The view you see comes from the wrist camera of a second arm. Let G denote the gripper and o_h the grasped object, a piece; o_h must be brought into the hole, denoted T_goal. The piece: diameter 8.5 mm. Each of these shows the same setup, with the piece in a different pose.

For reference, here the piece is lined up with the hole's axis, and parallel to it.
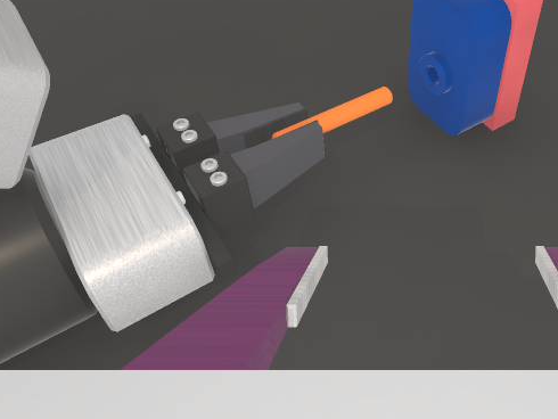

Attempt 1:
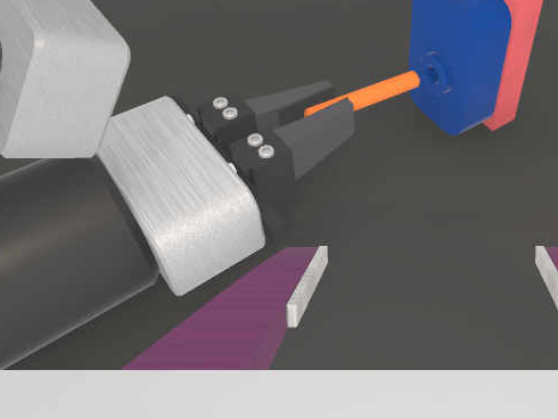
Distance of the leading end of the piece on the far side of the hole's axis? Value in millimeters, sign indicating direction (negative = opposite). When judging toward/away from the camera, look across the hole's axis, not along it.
2.6
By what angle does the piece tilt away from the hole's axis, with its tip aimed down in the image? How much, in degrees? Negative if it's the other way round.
3
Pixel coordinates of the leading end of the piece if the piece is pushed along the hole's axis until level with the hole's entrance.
[427, 73]
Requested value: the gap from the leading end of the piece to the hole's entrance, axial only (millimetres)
7.2

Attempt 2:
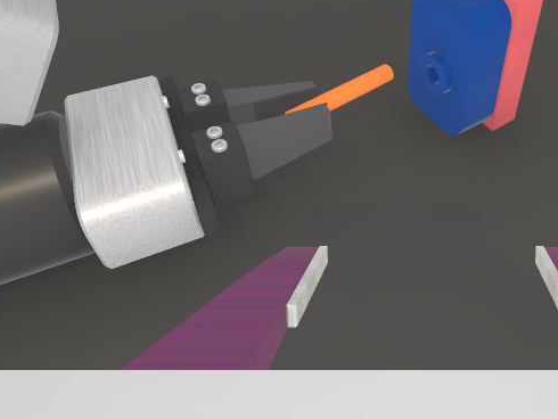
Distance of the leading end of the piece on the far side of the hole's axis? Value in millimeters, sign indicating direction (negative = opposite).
10.0
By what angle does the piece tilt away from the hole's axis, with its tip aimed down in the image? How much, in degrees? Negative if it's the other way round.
-3
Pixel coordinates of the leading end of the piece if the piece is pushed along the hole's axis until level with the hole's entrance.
[414, 61]
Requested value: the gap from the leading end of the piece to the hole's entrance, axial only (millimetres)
15.3
